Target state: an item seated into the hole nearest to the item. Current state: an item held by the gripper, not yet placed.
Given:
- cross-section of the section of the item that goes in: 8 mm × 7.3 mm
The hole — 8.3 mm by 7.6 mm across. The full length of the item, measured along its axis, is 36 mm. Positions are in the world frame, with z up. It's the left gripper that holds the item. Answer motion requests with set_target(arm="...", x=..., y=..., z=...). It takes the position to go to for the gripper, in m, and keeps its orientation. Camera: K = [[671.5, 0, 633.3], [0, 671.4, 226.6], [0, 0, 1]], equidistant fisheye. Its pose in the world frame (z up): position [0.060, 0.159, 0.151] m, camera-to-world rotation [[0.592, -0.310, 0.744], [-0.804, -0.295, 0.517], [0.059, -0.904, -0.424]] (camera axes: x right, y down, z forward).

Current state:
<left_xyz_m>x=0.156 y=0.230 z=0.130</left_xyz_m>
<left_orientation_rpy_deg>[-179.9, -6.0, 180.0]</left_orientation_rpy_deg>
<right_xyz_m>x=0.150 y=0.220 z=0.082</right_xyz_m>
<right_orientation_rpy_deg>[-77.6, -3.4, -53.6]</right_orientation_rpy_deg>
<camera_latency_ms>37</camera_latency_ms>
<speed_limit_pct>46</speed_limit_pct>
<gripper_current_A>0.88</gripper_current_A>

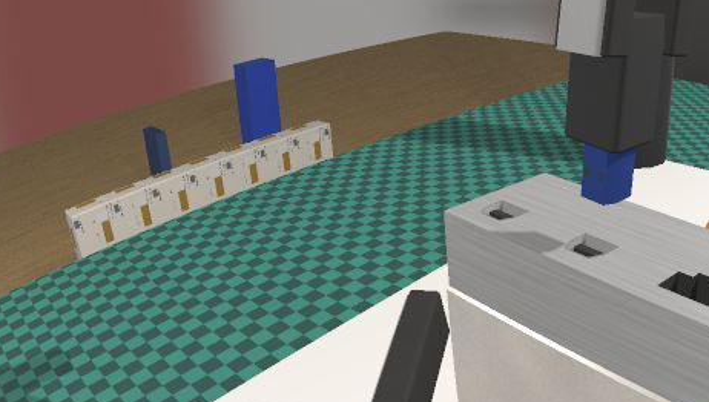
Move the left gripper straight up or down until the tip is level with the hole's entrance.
set_target(arm="left", x=0.156, y=0.230, z=0.119)
